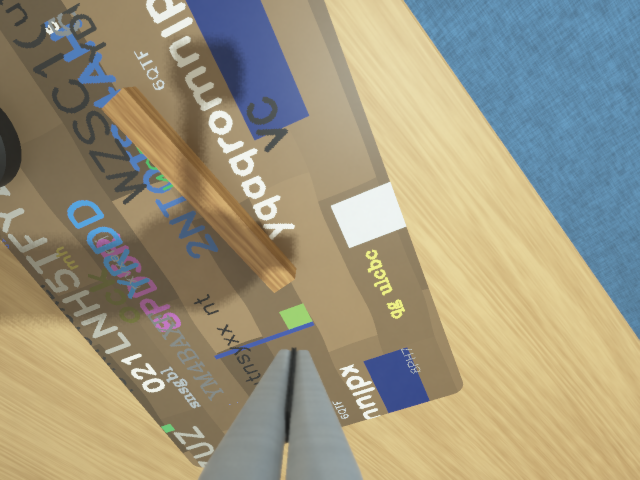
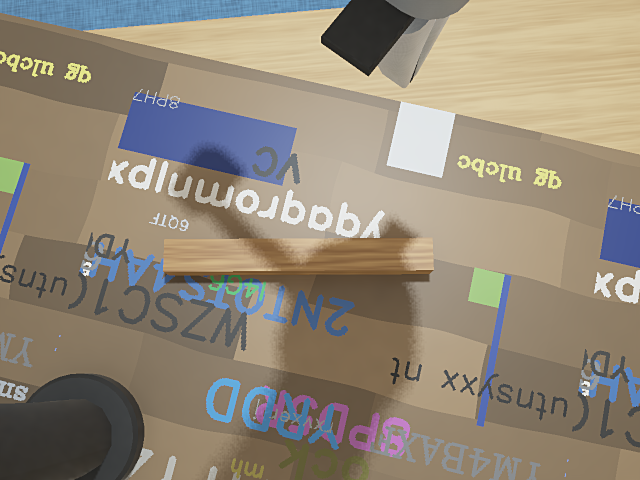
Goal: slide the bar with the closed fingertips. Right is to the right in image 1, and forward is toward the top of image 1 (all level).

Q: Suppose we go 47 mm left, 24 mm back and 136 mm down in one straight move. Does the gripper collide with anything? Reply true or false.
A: false
